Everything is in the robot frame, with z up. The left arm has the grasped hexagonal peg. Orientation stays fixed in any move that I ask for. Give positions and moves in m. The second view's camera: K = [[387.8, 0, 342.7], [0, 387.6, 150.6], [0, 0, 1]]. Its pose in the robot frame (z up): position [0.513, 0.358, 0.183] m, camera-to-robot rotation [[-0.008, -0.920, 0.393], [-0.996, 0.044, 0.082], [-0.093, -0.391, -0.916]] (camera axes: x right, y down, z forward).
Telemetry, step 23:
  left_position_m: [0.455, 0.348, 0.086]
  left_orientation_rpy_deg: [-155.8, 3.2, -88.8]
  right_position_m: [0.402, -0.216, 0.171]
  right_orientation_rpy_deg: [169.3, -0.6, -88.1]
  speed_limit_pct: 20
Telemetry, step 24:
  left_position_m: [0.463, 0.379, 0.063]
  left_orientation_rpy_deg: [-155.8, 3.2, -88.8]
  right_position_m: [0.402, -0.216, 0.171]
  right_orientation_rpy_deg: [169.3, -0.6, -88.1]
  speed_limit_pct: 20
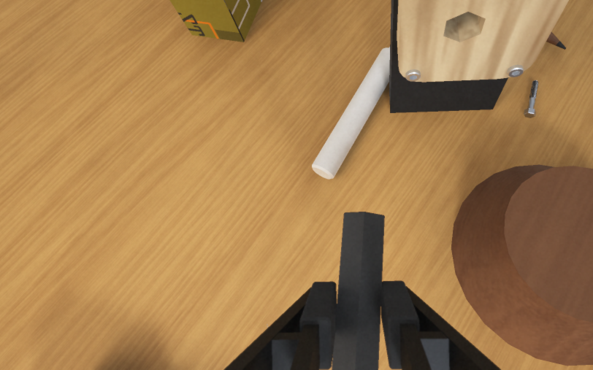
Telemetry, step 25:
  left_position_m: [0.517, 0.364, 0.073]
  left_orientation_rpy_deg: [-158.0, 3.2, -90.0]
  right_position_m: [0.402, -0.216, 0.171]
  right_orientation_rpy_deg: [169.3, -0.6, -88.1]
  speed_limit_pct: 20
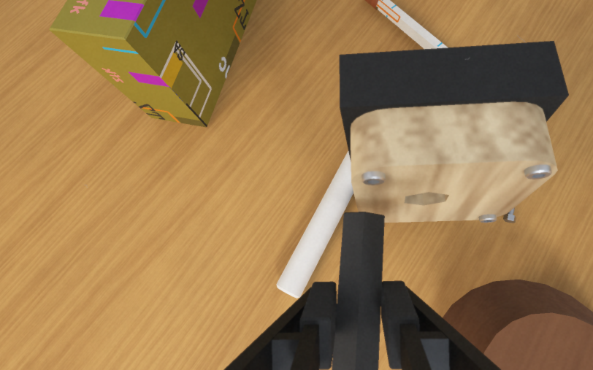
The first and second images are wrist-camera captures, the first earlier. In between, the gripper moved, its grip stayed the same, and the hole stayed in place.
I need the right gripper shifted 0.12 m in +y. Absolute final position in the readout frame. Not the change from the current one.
[0.402, -0.096, 0.171]
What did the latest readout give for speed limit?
20%
